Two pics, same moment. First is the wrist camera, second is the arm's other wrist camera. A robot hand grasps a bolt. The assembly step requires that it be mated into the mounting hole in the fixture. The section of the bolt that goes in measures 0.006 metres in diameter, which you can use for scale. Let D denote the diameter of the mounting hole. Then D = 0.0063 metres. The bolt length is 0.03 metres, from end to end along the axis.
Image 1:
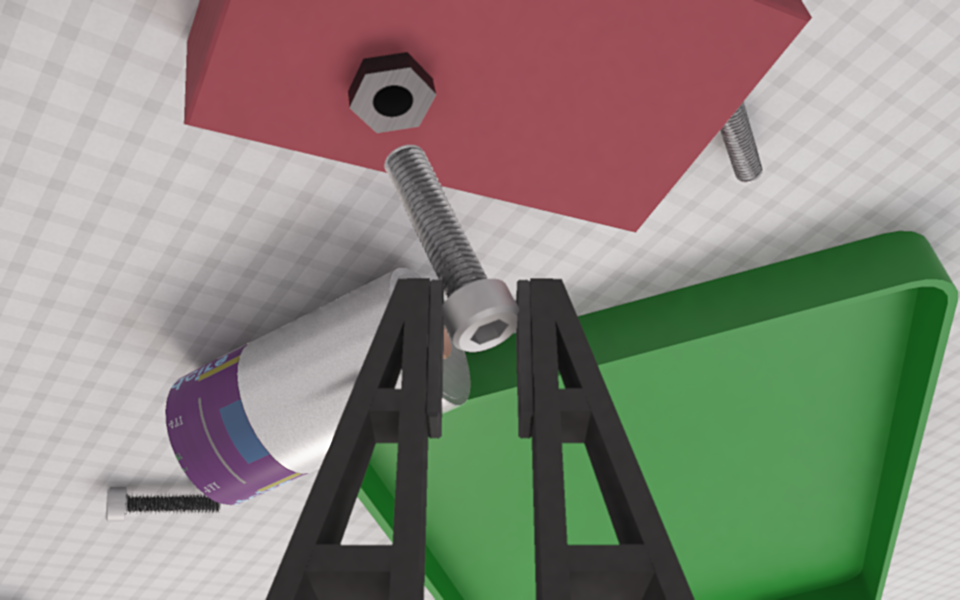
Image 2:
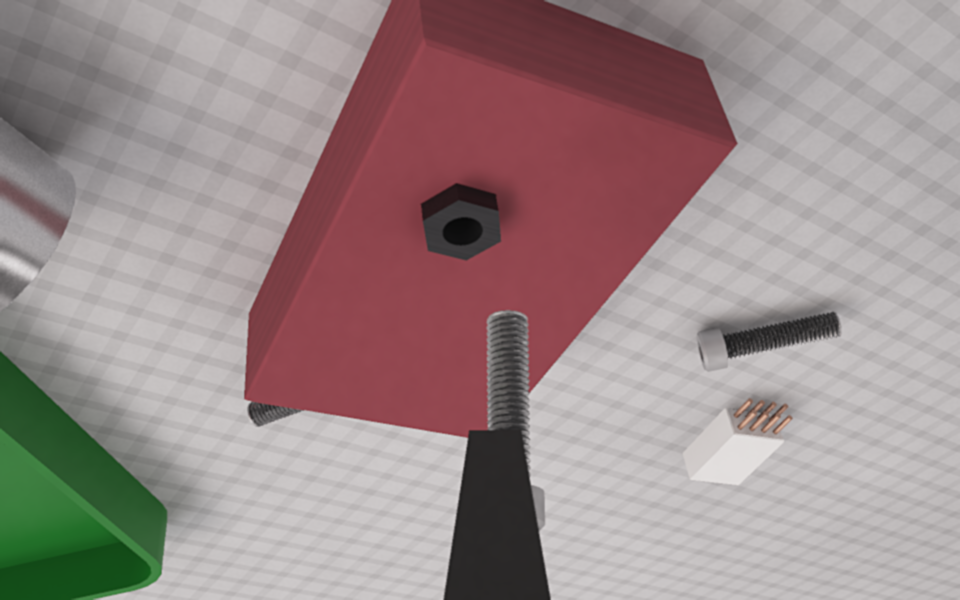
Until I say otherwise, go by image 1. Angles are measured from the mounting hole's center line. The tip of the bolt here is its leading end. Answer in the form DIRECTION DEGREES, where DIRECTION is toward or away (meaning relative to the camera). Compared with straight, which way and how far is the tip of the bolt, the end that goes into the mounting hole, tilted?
toward 7
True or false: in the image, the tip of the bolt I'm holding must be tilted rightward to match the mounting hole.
True
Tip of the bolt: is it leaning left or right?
Left.
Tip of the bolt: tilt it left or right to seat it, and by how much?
Right by 13°
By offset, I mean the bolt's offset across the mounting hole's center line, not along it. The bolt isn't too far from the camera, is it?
No, it isn't.
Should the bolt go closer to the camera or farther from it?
Farther
